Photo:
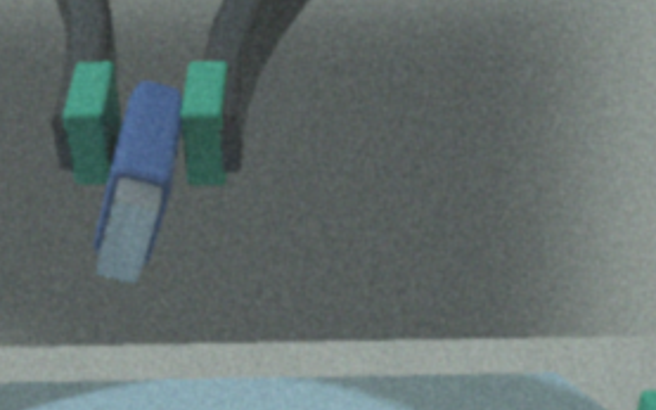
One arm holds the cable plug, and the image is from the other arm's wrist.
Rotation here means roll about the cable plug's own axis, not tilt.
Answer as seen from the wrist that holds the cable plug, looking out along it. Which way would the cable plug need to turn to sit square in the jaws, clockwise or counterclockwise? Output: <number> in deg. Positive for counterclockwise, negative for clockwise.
-18.0

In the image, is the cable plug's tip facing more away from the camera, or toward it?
toward

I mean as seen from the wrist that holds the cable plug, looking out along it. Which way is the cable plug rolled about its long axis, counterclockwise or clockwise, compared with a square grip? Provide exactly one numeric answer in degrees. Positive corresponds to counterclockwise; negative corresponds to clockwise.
18.0

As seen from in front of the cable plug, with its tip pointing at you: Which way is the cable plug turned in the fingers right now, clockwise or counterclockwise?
clockwise
